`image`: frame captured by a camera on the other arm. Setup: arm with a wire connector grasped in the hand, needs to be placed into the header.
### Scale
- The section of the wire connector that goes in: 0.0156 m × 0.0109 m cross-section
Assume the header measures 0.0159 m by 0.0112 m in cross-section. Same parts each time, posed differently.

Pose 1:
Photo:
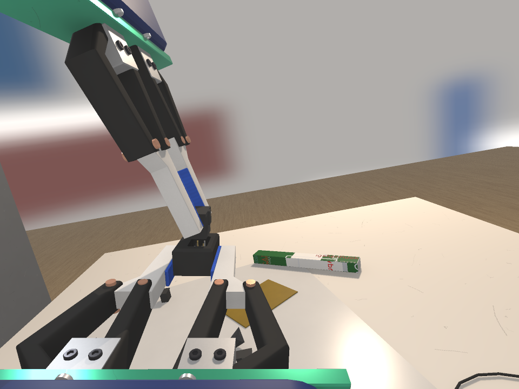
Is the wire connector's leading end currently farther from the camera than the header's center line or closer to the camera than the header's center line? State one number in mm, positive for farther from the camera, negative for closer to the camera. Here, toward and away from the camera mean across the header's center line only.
0
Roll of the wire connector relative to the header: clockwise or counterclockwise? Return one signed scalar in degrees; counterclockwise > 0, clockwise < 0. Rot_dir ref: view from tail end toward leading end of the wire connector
0
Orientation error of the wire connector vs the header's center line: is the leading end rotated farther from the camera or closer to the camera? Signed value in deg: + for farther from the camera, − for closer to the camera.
0
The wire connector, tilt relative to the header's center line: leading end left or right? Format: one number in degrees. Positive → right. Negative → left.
0
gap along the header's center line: 4 mm

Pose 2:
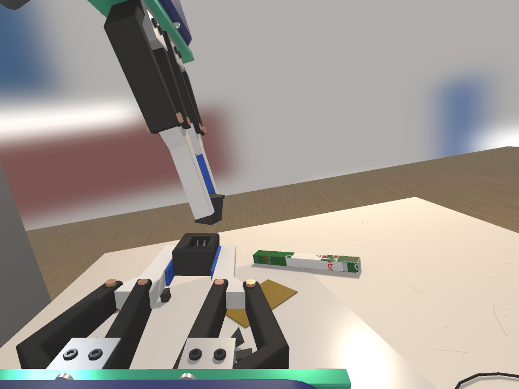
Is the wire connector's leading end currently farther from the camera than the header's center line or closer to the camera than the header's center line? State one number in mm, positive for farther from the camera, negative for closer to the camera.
-1
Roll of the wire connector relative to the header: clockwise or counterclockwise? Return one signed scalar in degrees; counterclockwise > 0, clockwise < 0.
-14
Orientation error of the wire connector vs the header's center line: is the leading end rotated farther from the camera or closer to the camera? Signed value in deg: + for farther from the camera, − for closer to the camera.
-4
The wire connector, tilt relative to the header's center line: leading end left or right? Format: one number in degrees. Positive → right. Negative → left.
-5
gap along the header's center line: 12 mm

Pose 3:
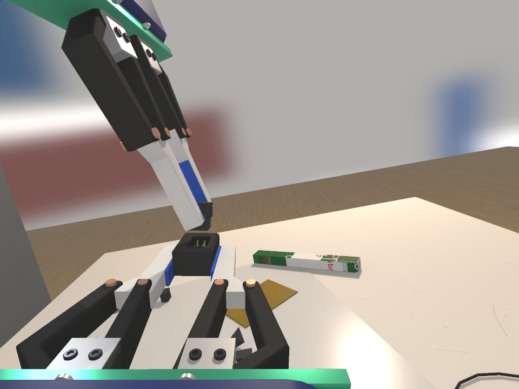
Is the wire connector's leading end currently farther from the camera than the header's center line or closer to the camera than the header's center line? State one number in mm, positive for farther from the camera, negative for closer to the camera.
-4
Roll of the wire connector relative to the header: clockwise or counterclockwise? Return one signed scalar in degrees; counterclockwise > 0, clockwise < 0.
+3
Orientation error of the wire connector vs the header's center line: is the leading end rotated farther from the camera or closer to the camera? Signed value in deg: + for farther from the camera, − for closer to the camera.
-12
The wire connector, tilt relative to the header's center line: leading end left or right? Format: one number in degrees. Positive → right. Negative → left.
-3
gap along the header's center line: 9 mm
